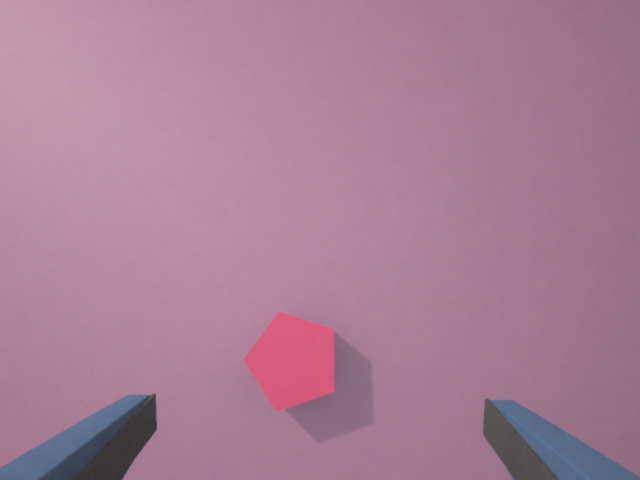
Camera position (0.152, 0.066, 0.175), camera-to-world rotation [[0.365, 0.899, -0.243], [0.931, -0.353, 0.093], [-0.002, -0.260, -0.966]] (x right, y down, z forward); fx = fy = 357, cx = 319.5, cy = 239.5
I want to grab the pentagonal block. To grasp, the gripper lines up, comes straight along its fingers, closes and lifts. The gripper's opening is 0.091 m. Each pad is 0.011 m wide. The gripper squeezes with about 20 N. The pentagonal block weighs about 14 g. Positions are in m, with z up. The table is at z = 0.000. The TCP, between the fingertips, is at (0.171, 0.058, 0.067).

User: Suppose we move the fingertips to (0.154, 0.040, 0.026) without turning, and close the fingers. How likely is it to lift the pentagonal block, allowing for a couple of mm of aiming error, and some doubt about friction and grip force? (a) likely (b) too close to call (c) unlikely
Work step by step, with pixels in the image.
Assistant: Open fingertips: (145, 364) and (374, 367)
Their height above the table: 0.026 m
Way in: clear.
Between the pads: nothing. They close 0.010 m short of it.
Answer: c

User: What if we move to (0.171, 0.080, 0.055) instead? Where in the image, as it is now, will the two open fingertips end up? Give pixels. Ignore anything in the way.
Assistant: (240, 376) and (529, 380)
